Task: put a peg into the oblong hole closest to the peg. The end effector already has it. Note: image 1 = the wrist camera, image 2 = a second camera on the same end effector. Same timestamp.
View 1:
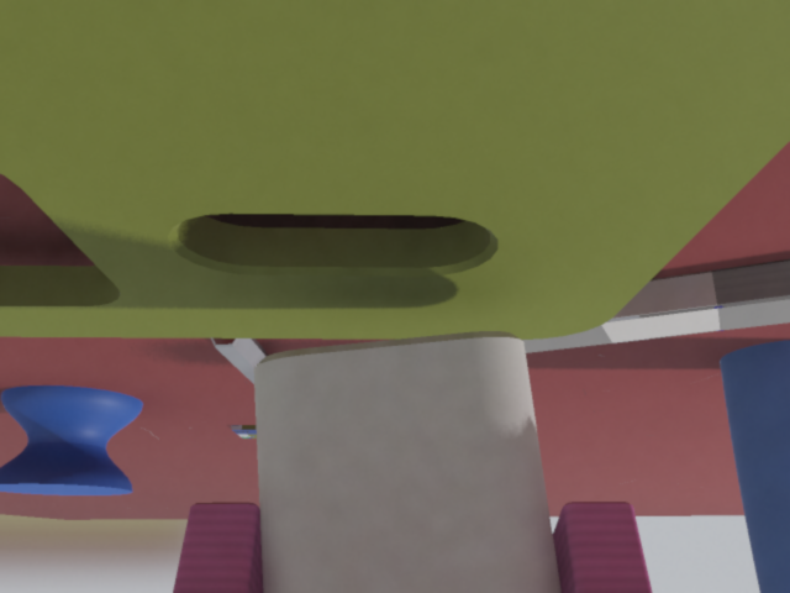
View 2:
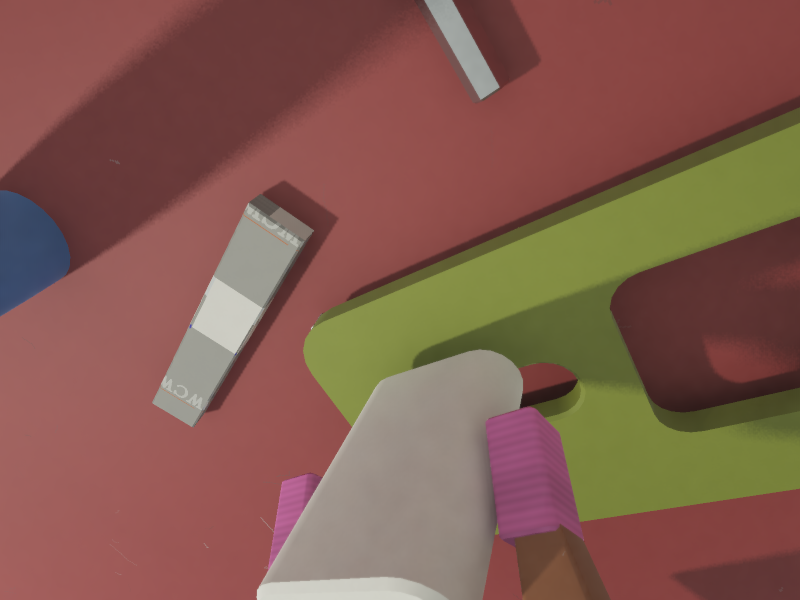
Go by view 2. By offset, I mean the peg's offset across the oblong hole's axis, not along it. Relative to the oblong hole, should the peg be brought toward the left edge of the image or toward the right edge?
It should be brought toward the right edge.
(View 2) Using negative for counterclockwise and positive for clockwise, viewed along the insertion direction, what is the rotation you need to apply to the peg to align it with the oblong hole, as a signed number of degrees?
+3°
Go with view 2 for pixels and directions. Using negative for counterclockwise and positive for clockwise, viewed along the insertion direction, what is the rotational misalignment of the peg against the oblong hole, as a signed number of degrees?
-3°
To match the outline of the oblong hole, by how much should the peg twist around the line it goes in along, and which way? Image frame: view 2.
Clockwise, 3°.
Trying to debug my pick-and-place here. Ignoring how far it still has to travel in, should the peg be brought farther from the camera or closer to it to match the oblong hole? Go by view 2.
Farther
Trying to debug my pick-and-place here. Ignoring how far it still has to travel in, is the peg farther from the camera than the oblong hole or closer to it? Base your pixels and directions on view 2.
Closer
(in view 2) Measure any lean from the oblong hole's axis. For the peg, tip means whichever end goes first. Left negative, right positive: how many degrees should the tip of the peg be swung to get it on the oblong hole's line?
-7°
